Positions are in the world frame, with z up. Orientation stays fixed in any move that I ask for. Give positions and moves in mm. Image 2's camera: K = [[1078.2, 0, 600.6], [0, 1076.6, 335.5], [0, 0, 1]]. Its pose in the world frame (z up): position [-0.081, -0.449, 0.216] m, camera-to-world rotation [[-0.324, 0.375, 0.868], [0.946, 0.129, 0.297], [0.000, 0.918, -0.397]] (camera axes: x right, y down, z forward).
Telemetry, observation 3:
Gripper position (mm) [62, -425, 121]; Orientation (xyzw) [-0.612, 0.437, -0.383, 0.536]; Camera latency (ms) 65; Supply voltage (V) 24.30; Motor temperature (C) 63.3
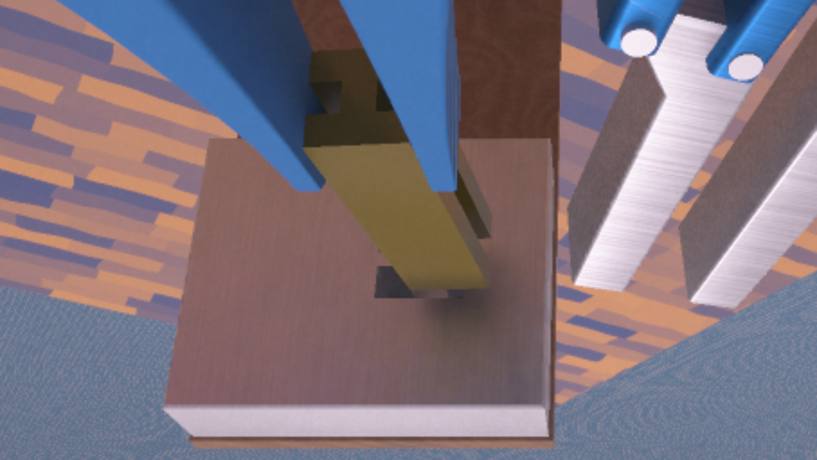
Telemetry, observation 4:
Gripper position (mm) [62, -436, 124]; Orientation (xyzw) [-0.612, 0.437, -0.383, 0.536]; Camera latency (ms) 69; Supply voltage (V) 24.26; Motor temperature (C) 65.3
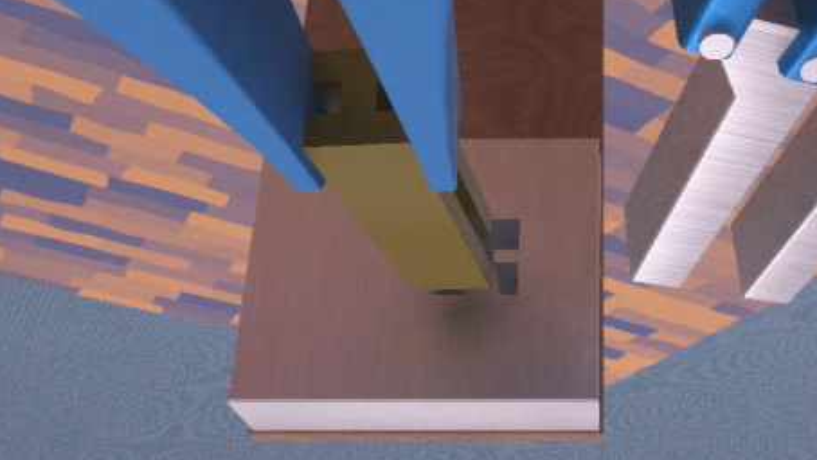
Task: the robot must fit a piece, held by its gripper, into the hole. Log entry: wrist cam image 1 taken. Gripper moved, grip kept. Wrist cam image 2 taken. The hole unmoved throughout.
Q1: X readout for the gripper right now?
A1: 62

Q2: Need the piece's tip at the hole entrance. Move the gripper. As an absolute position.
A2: [72, -429, 119]

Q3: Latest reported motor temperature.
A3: 65.3 C
